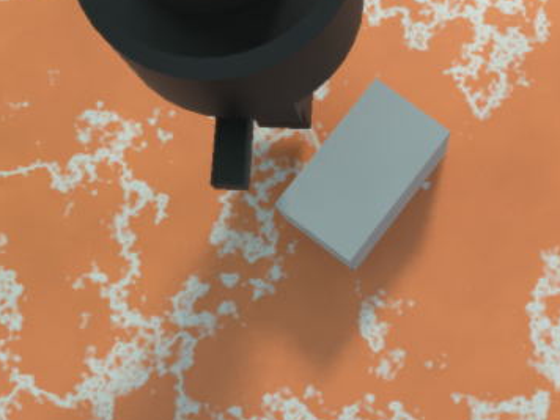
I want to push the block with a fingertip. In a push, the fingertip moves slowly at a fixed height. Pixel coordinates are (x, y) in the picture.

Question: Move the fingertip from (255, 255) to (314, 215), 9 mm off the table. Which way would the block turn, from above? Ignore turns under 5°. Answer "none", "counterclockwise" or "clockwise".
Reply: none
